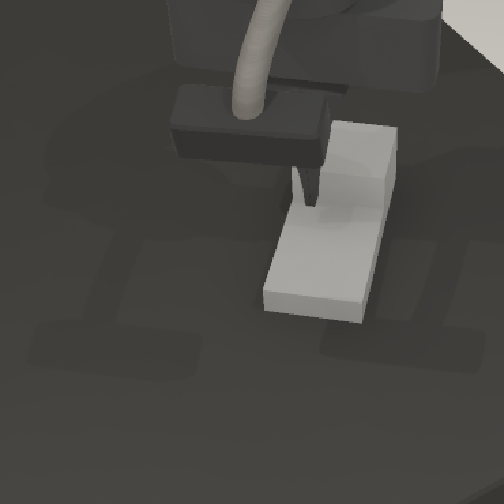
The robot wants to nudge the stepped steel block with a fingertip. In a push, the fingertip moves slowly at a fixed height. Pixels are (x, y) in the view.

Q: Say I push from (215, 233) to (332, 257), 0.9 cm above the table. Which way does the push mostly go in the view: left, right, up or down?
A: right

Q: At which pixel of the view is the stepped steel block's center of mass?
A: (338, 205)

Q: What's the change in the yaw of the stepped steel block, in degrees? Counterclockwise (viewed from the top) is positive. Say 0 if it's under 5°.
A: 28
